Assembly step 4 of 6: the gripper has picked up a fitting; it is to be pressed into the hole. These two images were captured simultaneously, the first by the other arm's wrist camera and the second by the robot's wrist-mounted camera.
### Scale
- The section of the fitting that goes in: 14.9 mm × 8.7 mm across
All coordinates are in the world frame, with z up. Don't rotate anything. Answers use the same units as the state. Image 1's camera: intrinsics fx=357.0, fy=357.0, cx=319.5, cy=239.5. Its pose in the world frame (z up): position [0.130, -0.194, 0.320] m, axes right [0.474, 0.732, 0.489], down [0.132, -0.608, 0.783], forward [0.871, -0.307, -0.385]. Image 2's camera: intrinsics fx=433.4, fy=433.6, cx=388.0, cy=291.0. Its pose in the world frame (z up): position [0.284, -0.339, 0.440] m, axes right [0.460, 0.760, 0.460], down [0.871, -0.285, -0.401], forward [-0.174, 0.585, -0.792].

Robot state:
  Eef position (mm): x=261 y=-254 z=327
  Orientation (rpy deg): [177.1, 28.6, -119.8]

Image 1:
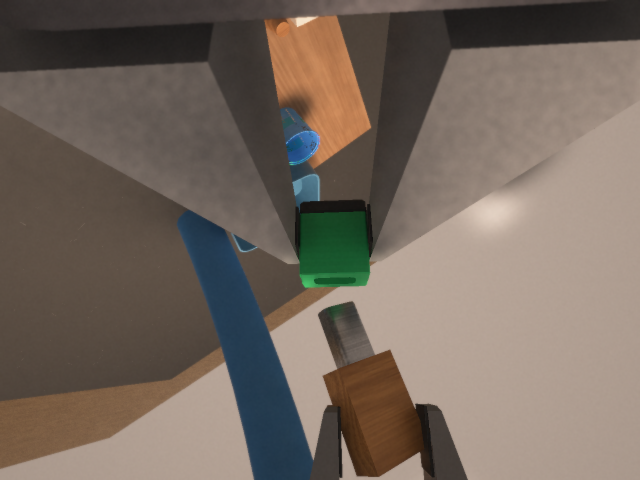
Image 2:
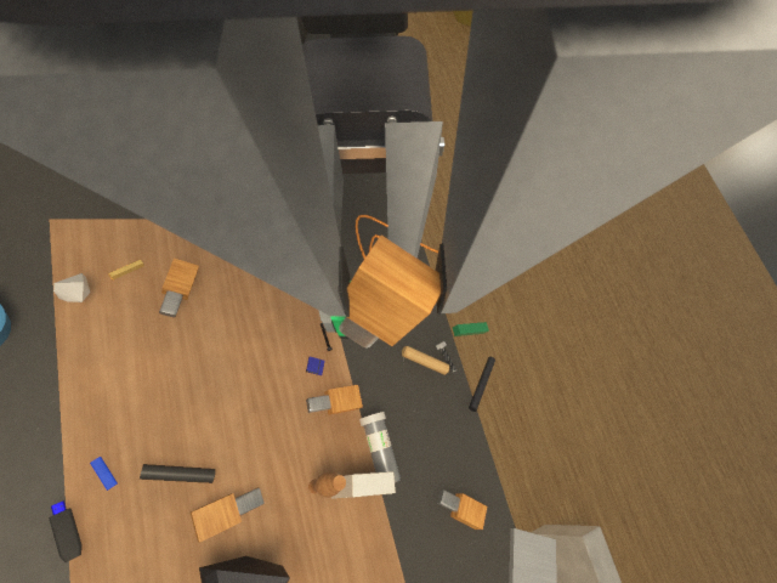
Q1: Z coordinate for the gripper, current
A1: 327 mm

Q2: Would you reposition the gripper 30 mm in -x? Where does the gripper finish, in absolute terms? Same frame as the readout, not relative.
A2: x=231 y=-254 z=327
